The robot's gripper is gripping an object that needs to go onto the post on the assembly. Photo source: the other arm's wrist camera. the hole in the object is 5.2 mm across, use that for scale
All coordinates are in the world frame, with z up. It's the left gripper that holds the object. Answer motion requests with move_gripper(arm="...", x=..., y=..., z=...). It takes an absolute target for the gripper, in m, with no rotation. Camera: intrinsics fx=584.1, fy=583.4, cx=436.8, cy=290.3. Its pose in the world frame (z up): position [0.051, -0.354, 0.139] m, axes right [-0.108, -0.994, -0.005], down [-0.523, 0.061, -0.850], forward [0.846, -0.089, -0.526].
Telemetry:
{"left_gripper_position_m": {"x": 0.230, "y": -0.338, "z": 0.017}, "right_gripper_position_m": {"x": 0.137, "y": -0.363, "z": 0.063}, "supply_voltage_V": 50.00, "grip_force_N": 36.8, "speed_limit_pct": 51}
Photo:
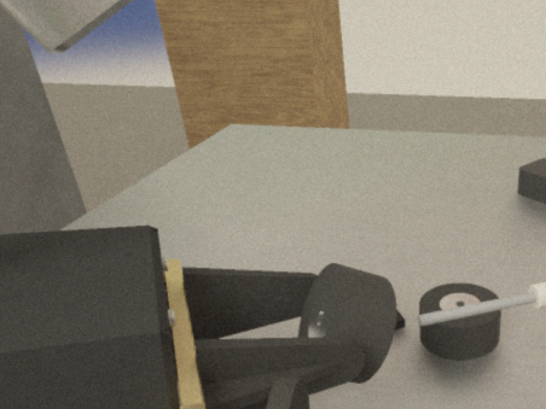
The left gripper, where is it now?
{"x": 0.230, "y": -0.338, "z": 0.017}
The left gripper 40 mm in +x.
move_gripper(arm="left", x=0.270, y=-0.338, z=0.017)
